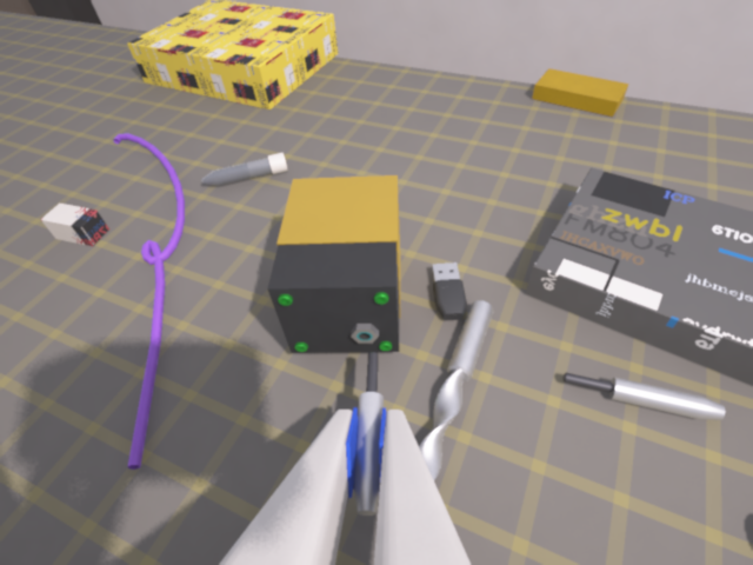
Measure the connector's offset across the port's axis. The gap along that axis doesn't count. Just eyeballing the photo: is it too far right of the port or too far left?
It's too far right.
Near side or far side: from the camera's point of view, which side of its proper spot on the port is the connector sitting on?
Near side
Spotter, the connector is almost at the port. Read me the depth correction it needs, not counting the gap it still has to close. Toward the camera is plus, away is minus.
-2.6 mm
